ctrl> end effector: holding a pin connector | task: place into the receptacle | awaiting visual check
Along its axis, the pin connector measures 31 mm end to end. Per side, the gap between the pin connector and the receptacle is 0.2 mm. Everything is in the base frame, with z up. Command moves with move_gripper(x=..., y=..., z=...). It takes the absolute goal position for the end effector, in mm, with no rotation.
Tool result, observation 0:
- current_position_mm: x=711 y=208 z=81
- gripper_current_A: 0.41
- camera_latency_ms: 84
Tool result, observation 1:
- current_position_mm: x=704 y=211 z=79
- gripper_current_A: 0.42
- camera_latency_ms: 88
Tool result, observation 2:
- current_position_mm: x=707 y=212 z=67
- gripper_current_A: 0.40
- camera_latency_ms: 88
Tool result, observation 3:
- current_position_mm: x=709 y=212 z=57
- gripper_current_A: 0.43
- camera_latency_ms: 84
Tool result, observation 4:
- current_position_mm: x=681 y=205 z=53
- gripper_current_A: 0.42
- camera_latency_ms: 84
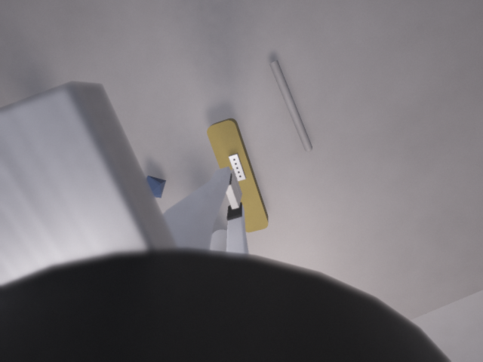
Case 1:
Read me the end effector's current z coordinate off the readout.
53 mm

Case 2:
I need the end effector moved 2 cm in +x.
move_gripper(x=701, y=205, z=53)
